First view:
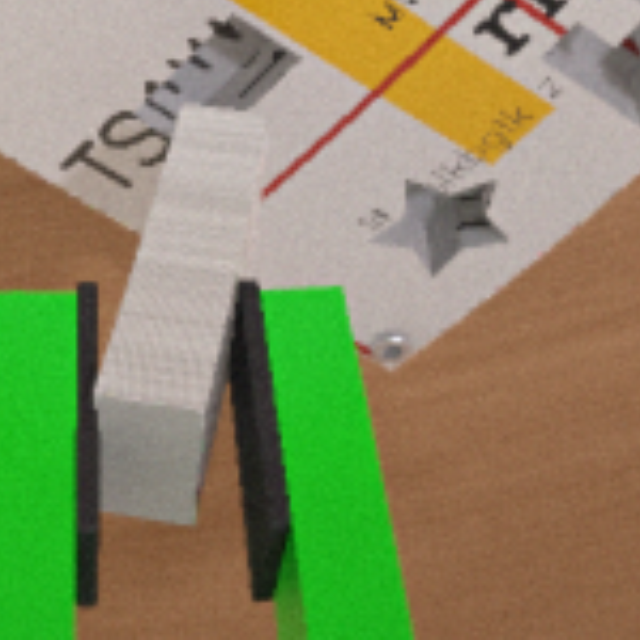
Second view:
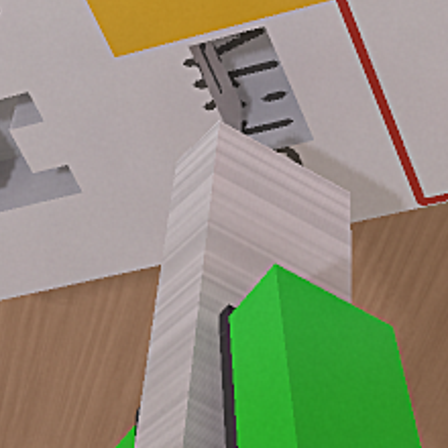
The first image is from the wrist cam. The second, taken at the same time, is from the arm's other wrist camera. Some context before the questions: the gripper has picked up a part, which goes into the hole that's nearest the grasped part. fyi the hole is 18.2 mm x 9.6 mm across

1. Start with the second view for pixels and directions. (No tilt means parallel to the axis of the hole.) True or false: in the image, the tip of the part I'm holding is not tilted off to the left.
True
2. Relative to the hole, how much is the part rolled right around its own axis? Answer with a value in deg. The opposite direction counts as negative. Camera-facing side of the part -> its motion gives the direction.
-36
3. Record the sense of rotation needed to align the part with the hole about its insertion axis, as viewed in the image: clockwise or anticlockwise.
clockwise
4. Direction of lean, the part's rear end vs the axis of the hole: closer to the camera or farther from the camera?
Farther
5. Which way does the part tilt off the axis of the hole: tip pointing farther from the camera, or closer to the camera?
Closer
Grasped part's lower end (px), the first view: (221, 172)
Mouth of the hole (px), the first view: (215, 87)
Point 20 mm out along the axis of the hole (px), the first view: (208, 210)
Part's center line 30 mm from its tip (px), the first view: (164, 395)
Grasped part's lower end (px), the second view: (263, 176)
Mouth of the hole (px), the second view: (252, 94)
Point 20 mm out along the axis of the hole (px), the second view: (251, 228)
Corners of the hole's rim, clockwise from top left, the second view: (188, 46), (264, 26), (314, 140), (240, 157)
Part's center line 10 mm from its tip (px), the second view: (257, 259)
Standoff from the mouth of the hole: 13.4 mm
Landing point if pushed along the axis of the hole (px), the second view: (262, 91)
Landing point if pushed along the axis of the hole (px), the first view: (225, 93)
